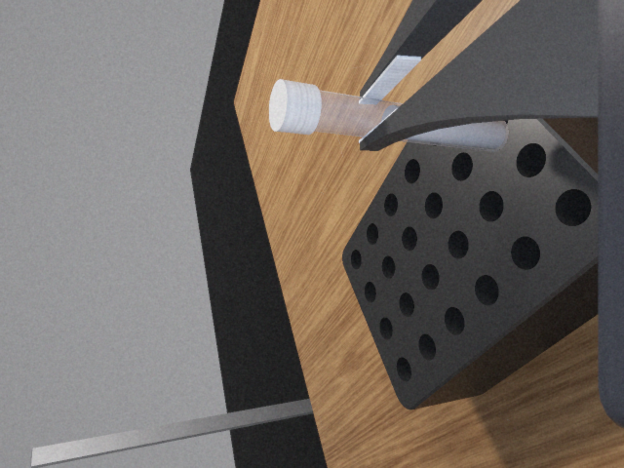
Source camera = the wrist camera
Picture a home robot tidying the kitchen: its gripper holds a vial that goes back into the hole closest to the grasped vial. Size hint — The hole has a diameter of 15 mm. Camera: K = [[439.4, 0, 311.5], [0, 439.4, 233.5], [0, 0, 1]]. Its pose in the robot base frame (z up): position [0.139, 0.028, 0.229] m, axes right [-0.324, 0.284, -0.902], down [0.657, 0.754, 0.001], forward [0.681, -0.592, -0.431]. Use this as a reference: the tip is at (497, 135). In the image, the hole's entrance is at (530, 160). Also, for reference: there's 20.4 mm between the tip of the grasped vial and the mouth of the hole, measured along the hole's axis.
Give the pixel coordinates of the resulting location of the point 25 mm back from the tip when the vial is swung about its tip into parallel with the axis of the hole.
(451, 129)

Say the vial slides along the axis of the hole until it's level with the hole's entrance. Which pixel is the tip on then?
(530, 140)

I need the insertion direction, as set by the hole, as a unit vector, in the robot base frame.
[0.00, 0.00, -1.00]

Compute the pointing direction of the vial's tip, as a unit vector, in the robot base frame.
[0.00, 0.00, -1.00]

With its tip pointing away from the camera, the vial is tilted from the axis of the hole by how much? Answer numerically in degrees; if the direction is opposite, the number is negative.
0

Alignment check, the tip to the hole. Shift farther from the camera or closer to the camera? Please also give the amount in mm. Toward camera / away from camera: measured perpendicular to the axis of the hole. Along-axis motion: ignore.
2.4 mm closer

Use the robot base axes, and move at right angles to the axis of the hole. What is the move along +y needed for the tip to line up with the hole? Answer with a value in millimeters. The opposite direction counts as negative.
6.7

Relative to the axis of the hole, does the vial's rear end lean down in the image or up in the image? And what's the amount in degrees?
0 degrees

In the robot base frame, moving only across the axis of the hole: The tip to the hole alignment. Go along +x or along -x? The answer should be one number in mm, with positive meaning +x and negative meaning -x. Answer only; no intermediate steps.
5.8
